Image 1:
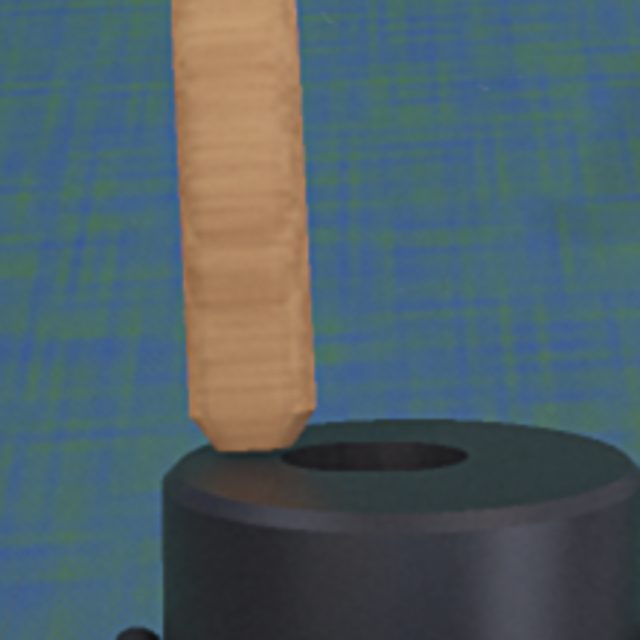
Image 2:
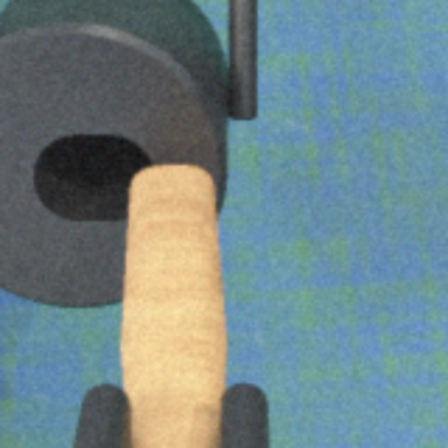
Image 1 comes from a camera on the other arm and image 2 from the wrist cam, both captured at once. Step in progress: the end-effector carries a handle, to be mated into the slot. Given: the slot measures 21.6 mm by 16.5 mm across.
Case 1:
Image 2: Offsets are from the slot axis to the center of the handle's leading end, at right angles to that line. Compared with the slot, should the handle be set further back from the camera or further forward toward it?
Further back

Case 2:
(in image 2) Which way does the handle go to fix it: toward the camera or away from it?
Away from the camera, 3 mm.

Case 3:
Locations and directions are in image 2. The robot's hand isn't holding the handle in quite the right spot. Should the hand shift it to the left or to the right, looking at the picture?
It should shift it to the left.

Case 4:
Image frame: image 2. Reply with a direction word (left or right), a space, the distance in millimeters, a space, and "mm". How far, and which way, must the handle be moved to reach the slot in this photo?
left 13 mm

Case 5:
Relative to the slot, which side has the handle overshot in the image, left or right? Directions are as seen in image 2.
Right

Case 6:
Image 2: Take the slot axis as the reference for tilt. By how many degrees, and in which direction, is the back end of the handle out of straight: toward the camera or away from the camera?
4°, away from the camera

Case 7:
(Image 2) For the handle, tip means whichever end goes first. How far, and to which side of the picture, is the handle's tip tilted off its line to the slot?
4° to the left

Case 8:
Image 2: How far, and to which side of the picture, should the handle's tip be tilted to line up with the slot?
4° to the right

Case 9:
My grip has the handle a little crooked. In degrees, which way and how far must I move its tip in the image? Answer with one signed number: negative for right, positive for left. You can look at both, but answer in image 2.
-4°
